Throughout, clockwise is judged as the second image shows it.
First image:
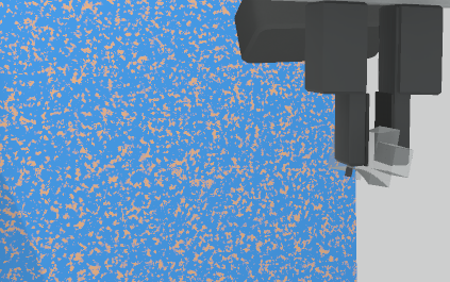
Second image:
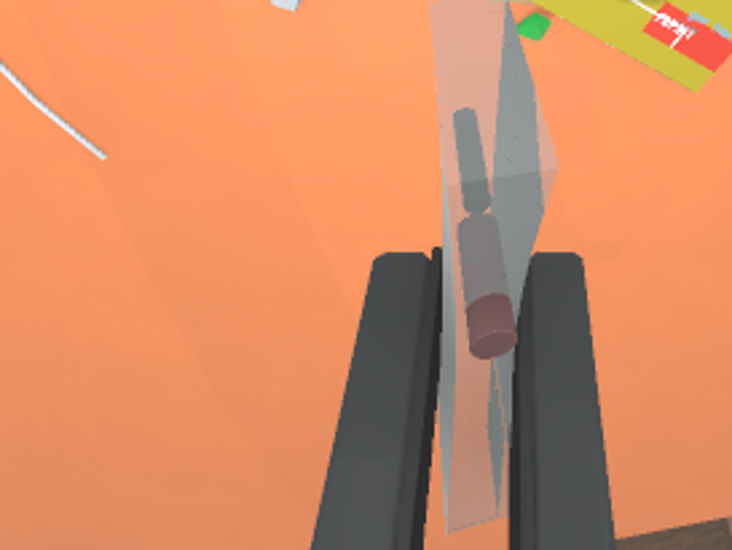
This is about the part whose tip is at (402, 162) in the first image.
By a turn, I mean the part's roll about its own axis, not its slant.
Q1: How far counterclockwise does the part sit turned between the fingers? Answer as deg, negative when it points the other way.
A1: 10
